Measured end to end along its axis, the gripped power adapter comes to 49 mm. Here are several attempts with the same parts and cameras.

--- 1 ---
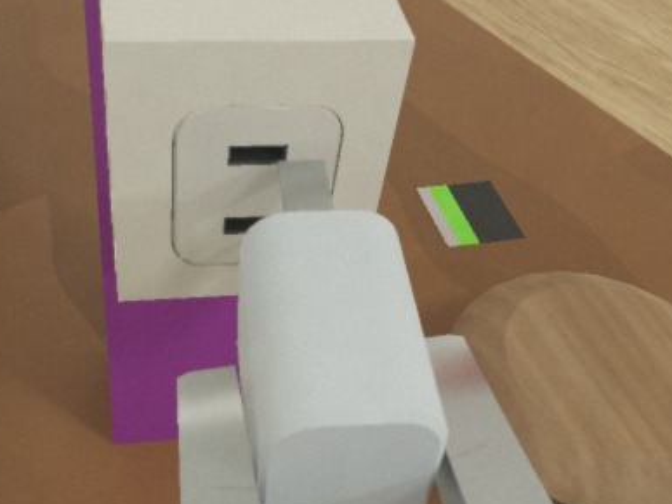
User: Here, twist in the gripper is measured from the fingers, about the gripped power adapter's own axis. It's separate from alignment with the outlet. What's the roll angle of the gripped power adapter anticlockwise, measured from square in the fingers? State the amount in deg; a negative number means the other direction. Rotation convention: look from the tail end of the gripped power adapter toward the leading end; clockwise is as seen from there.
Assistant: -4
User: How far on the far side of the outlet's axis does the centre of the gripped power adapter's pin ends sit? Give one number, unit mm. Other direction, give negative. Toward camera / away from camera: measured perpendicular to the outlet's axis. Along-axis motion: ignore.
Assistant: 2
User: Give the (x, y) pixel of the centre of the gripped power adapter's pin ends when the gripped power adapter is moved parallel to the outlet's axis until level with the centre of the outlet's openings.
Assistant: (296, 192)
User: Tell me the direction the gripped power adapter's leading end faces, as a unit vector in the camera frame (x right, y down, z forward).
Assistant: [-0.09, -0.76, 0.64]

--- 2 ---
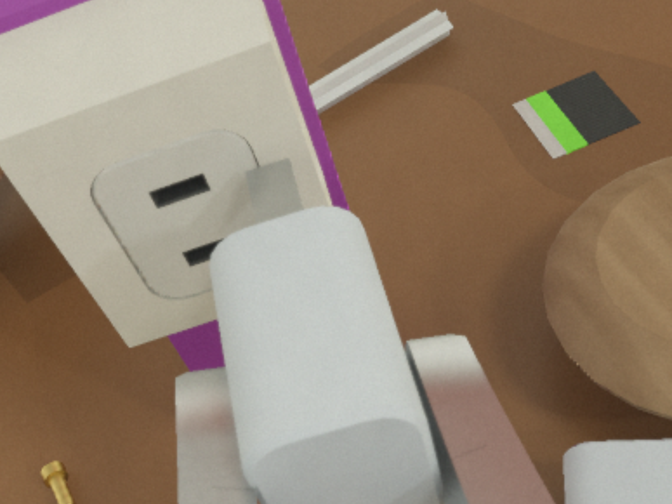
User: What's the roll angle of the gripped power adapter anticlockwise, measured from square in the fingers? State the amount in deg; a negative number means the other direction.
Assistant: 13
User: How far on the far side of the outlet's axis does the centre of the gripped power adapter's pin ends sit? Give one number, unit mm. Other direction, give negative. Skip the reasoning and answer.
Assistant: -2
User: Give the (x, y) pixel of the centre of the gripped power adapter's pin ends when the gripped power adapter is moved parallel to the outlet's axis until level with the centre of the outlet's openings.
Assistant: (278, 193)
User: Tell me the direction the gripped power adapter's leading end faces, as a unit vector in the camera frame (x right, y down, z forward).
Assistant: [-0.16, -0.75, 0.64]

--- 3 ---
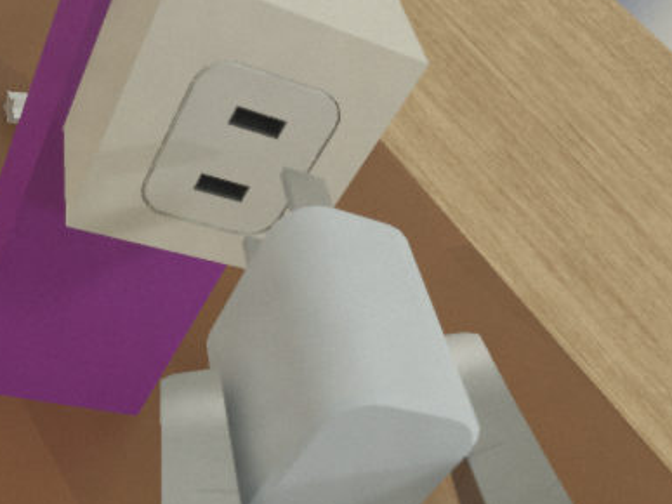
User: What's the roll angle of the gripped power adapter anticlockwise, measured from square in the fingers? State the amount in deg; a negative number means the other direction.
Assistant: -28
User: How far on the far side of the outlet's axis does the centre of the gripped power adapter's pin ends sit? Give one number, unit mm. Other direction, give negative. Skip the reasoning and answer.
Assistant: 3
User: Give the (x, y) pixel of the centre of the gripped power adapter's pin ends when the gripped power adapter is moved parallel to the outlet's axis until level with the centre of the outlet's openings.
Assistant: (270, 163)
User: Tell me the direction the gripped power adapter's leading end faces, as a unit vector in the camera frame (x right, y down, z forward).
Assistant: [-0.16, -0.71, 0.68]

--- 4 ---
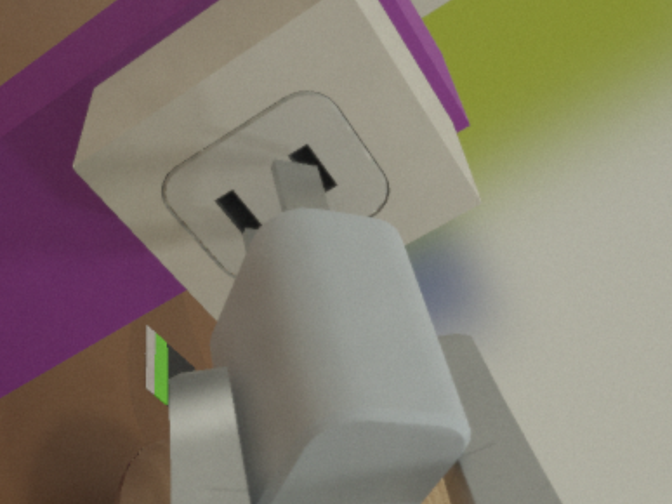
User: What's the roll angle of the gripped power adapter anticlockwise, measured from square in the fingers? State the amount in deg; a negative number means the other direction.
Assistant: -21
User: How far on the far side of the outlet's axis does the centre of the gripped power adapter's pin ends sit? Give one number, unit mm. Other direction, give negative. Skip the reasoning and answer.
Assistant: 0
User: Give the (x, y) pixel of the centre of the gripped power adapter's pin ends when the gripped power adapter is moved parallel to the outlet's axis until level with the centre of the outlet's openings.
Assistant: (277, 191)
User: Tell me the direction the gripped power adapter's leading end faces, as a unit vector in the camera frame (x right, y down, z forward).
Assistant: [-0.16, -0.75, 0.64]

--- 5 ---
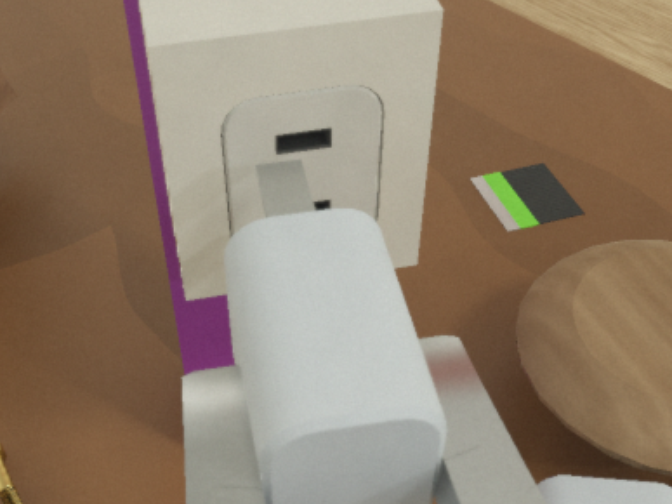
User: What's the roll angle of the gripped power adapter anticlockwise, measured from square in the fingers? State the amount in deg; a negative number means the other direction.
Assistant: 0
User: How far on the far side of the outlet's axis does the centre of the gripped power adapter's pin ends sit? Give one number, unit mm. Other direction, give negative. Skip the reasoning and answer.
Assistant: -2
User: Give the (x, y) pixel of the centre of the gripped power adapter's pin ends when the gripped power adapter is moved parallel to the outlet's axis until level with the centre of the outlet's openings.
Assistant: (272, 178)
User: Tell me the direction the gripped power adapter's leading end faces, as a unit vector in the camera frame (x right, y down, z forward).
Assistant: [-0.16, -0.75, 0.64]

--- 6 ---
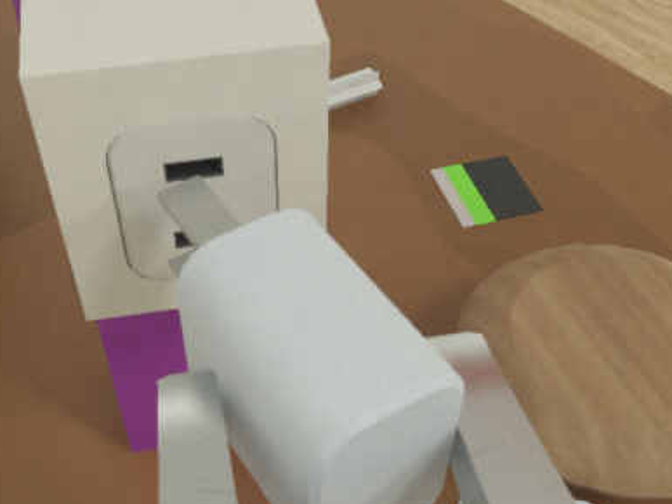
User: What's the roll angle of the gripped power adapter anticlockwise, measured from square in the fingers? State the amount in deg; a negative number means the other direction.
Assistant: 0
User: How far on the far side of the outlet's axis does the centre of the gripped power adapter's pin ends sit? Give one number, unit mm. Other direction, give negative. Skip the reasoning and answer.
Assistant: -1
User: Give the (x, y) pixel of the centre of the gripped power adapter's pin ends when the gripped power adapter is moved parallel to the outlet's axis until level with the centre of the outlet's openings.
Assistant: (179, 200)
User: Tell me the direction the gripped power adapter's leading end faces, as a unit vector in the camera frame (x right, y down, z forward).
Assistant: [-0.52, -0.65, 0.55]

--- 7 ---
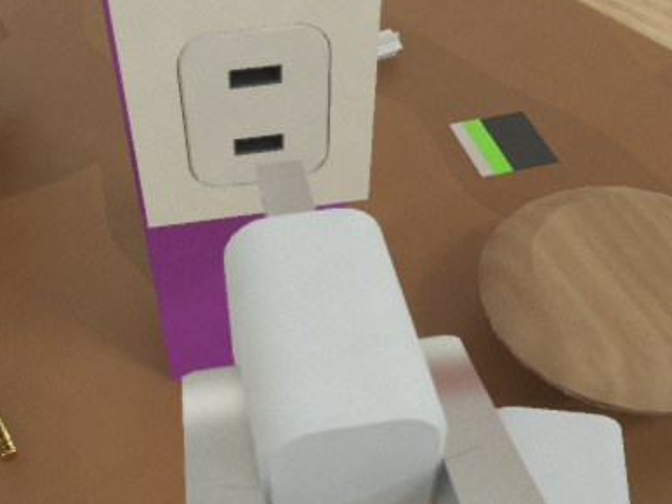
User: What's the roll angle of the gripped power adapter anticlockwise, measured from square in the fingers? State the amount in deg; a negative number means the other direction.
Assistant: 0
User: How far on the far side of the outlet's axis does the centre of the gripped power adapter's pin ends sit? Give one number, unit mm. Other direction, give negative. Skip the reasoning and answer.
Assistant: 0
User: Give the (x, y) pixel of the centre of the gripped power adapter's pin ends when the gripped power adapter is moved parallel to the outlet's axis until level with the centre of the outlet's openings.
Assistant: (257, 111)
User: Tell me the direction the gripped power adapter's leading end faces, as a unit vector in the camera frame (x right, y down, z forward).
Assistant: [-0.16, -0.75, 0.64]

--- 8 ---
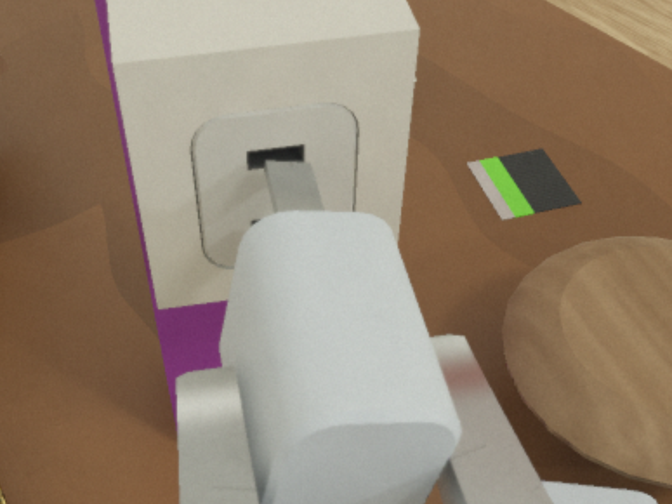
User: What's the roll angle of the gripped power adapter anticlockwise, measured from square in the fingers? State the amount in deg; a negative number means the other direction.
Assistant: -12
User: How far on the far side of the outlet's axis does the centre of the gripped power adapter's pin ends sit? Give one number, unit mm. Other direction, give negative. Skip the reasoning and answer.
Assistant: 0
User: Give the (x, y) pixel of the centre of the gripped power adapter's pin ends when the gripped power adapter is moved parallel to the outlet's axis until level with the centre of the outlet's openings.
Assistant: (276, 191)
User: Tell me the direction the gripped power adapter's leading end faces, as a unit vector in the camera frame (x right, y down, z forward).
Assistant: [-0.16, -0.75, 0.64]
